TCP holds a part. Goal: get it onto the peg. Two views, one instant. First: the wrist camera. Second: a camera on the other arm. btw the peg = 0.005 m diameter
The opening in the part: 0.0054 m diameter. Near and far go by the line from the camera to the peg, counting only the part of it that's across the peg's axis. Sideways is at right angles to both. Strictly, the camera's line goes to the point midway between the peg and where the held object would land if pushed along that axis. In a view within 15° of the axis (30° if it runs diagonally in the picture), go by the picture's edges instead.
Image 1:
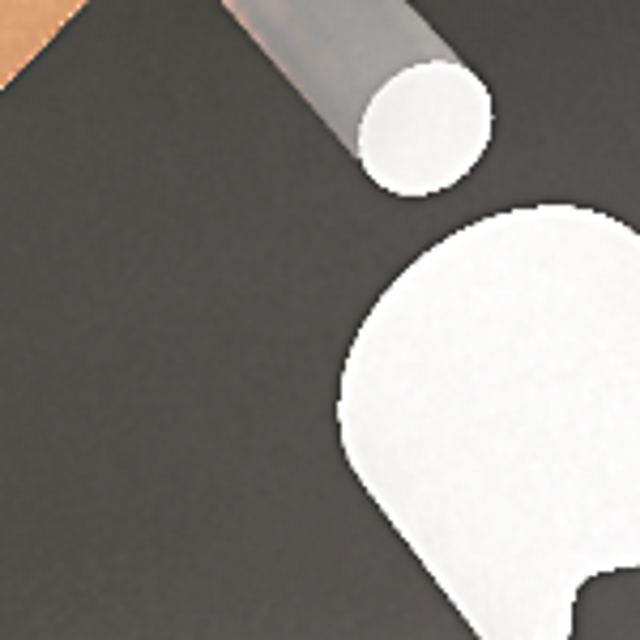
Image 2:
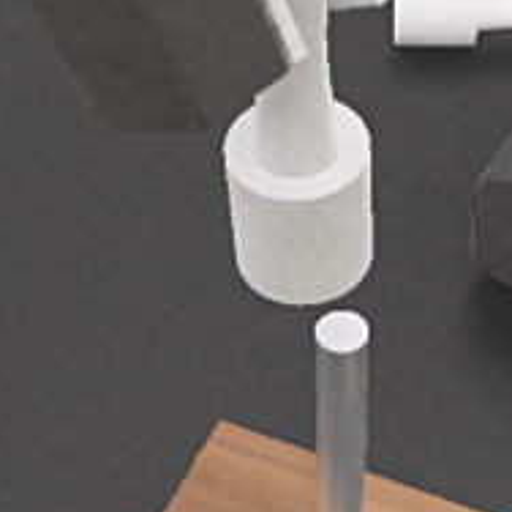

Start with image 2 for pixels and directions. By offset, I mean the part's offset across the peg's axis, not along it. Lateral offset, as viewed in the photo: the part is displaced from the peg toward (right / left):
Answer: Left

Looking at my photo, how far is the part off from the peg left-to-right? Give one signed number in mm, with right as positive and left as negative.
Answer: -3.4 mm

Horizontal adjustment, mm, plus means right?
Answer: 3.4 mm

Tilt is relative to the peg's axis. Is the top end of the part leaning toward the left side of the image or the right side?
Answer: Left side

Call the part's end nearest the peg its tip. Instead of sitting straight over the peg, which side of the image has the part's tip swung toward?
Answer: Right

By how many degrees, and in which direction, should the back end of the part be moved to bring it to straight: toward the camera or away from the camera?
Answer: 2°, away from the camera

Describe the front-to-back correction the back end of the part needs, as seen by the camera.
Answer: Leaning away from the camera
